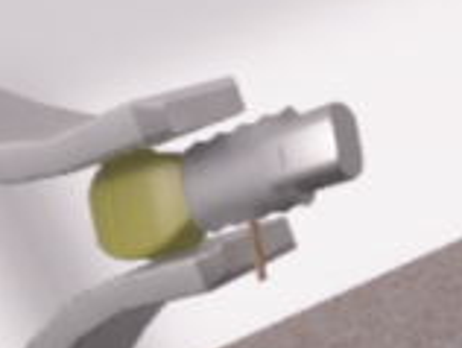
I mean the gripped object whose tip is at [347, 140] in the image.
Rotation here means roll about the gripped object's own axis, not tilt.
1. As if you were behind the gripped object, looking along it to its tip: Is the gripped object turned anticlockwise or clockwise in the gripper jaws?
anticlockwise
